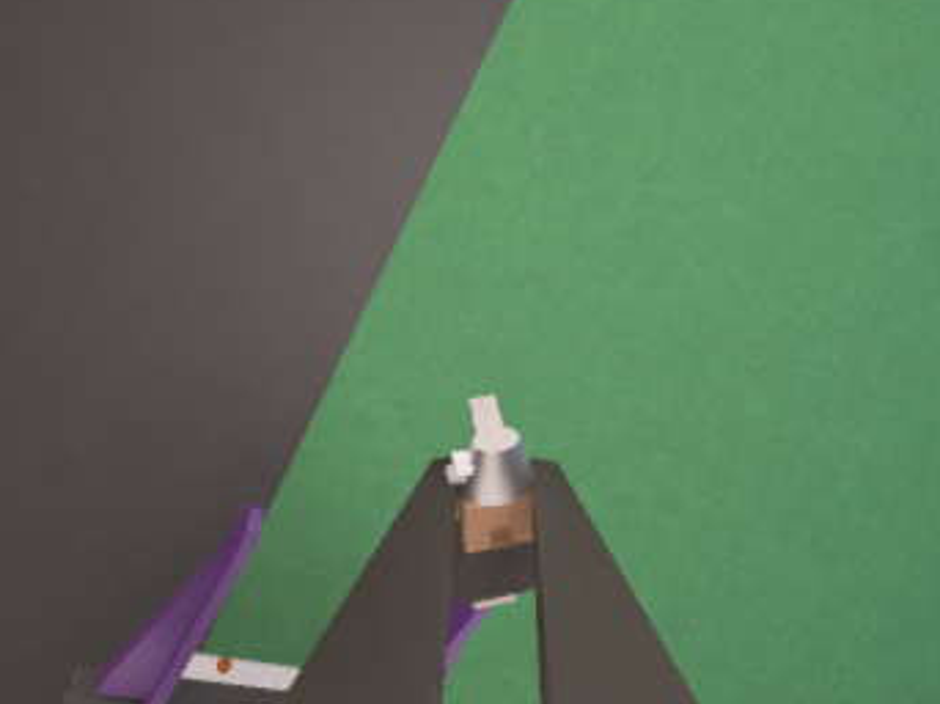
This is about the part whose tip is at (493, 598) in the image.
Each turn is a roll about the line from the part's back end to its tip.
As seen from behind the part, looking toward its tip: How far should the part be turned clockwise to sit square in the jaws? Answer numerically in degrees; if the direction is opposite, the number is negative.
13

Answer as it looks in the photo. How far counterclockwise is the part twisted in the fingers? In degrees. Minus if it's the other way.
13

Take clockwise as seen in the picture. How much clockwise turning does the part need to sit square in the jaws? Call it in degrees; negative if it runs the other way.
13

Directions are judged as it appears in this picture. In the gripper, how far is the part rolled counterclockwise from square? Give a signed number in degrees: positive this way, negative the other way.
13
